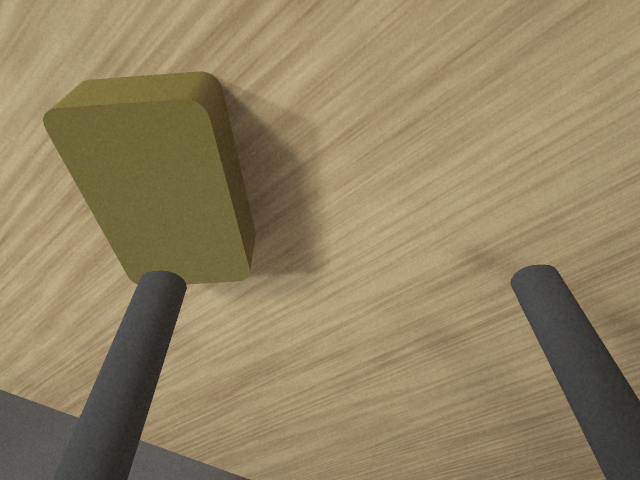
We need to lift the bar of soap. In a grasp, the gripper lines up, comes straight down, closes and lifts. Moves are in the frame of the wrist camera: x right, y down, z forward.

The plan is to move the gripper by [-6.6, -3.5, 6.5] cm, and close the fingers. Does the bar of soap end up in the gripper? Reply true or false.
true

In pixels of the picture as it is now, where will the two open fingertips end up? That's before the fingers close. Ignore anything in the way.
[88, 189] and [296, 186]

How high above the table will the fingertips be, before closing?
1.1 cm

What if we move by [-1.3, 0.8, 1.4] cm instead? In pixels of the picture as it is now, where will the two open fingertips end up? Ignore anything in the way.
[161, 303] and [451, 298]
